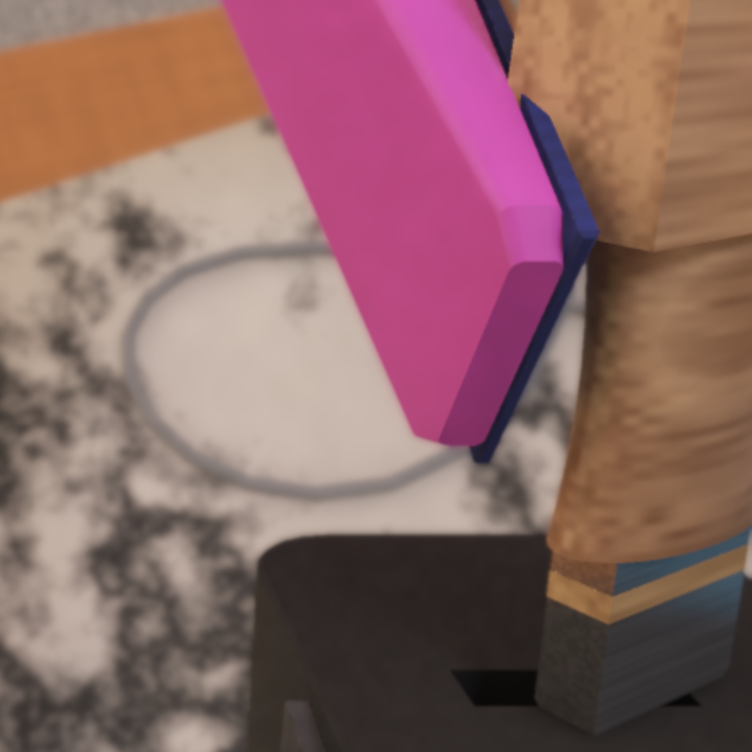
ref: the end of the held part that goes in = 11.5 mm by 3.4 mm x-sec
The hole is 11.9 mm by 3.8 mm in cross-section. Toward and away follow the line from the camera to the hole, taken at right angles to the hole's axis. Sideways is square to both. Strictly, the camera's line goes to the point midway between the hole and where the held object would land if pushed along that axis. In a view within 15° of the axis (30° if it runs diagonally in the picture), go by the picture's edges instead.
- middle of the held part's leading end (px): [632, 691]
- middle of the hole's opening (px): [573, 687]
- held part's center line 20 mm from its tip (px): [684, 326]

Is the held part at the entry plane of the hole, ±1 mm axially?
yes
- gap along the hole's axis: 0.2 mm
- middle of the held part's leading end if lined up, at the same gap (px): [573, 683]
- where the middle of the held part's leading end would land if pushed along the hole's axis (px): [631, 695]

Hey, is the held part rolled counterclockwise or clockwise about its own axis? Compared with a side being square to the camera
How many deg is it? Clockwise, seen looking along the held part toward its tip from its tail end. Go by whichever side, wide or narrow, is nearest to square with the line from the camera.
30.4° clockwise

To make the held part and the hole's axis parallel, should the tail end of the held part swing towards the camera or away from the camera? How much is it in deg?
0.9° away

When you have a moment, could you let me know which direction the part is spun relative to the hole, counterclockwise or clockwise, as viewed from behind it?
Counterclockwise

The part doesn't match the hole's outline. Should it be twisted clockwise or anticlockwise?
clockwise

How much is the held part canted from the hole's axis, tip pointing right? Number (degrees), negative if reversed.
-0.5

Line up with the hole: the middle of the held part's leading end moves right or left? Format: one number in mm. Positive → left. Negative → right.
2.8
